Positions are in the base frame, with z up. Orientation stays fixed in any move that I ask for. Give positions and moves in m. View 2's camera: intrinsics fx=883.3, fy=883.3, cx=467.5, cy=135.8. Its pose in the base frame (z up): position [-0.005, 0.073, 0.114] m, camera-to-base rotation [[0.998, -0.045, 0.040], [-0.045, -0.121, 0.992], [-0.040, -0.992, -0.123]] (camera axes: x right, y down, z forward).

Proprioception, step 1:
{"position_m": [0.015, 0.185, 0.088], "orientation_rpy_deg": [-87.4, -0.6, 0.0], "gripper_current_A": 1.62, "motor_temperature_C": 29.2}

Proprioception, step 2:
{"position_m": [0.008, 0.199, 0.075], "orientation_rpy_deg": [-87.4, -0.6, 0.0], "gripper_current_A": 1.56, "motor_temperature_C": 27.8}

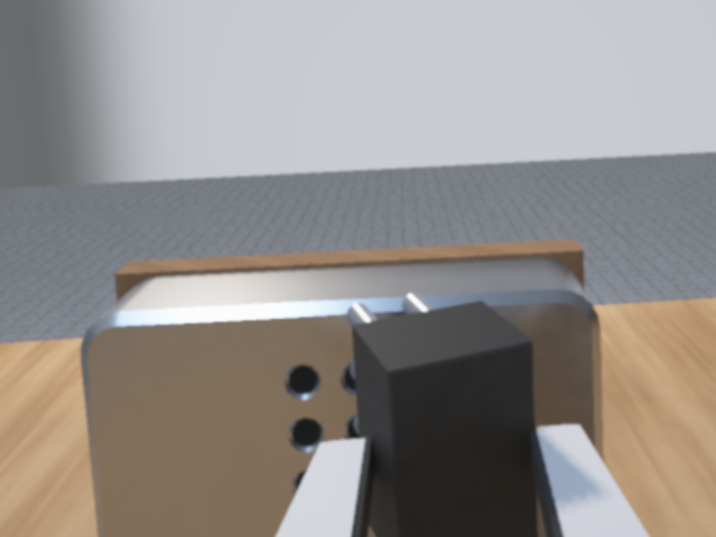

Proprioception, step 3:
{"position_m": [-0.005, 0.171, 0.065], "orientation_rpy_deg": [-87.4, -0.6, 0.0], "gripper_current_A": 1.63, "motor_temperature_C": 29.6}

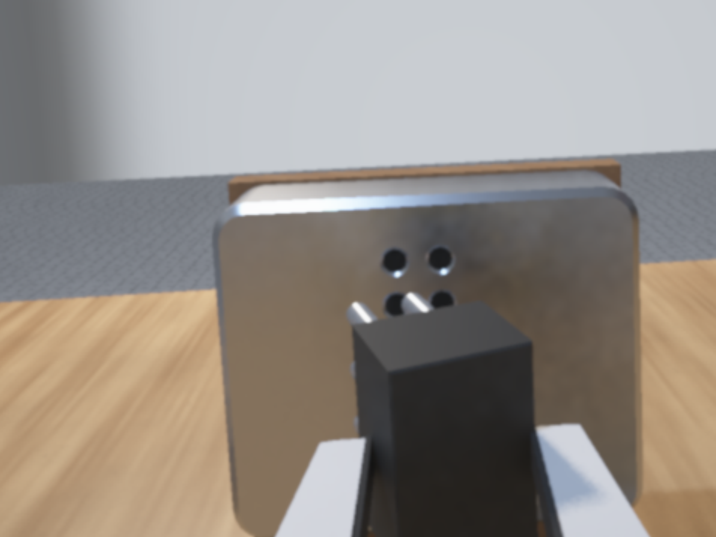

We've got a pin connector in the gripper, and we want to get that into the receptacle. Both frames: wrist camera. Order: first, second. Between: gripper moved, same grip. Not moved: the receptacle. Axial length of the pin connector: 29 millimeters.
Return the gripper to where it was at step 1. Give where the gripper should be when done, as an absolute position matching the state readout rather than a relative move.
[0.015, 0.185, 0.088]
